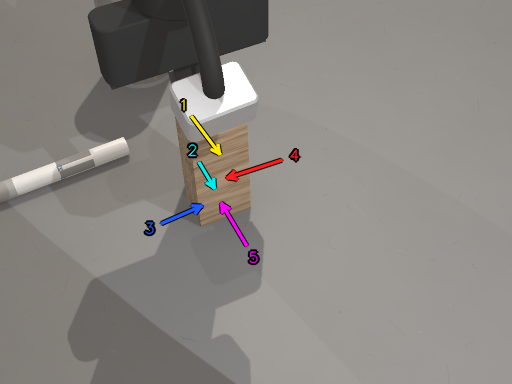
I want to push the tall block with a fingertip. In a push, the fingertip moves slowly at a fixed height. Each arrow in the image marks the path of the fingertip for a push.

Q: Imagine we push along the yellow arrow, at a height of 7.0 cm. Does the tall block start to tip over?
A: Yes.
